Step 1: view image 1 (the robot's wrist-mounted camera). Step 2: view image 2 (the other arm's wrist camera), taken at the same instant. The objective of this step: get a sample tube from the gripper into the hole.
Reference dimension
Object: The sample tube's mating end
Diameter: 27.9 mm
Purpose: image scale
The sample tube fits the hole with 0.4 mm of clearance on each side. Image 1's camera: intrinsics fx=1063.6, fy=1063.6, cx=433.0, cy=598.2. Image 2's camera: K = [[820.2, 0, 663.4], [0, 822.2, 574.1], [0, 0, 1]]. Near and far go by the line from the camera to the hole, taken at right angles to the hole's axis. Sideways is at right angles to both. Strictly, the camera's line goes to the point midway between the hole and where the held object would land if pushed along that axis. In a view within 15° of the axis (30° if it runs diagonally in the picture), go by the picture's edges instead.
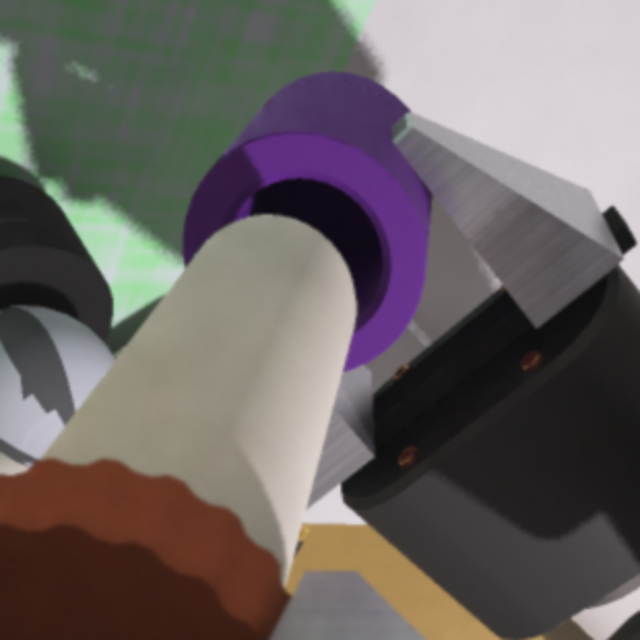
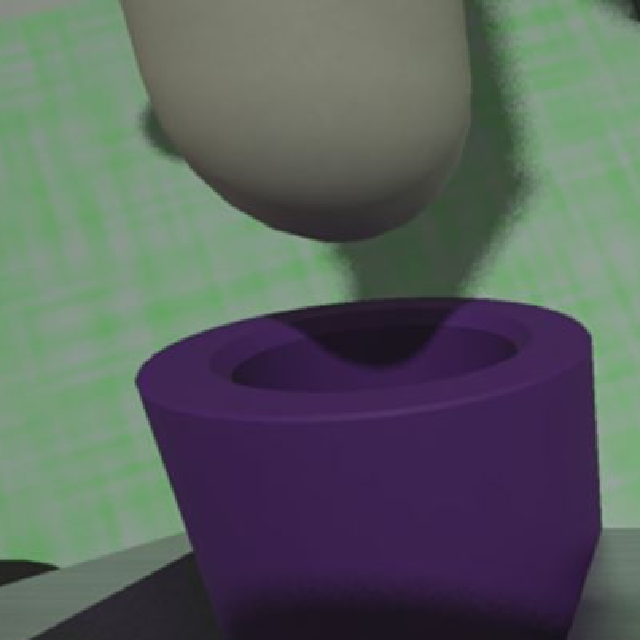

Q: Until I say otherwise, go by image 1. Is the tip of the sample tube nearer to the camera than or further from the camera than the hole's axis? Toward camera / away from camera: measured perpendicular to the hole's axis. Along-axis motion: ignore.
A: Further

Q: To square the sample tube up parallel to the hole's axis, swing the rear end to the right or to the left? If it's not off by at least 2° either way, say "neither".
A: neither

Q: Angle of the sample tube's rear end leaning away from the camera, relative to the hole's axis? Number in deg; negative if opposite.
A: -1

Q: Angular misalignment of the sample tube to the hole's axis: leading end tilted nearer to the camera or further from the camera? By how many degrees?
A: Further, 1°

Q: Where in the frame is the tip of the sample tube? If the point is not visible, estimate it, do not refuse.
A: (283, 280)

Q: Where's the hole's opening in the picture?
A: (304, 262)

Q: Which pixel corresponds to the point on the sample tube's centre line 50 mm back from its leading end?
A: (230, 389)

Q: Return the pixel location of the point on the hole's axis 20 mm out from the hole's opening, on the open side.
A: (289, 298)

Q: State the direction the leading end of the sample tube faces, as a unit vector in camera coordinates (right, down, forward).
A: [0.03, -0.55, 0.84]

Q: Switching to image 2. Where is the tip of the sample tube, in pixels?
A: (344, 238)

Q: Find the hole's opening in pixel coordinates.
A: (377, 343)

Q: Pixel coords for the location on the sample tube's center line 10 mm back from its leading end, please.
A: (323, 123)

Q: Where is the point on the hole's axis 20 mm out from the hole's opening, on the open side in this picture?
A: (336, 123)

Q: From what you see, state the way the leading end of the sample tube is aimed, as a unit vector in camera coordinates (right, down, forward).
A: [0.00, 0.87, 0.50]

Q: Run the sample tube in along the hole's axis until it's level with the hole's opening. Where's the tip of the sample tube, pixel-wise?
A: (363, 339)

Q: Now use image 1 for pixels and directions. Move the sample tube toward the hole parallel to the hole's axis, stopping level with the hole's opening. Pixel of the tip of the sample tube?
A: (290, 262)
